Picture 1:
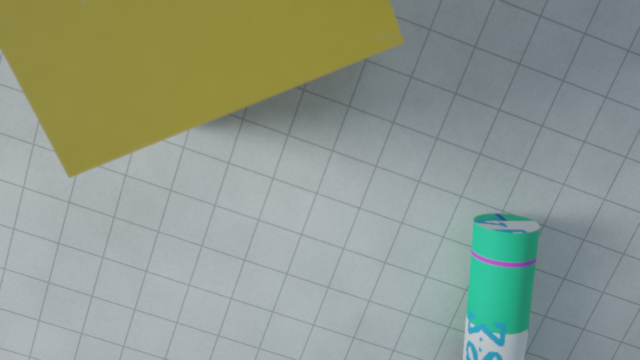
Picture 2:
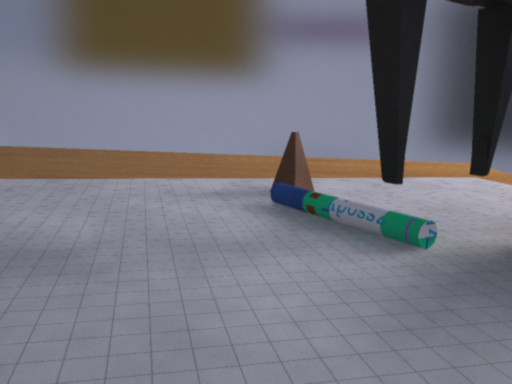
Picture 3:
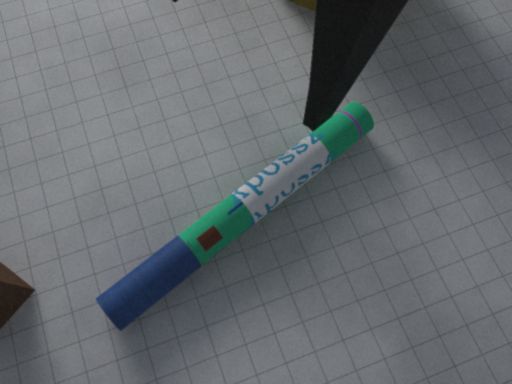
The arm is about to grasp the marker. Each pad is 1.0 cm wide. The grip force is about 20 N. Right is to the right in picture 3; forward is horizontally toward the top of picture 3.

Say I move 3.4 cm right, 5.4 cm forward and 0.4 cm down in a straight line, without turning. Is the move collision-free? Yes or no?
Yes
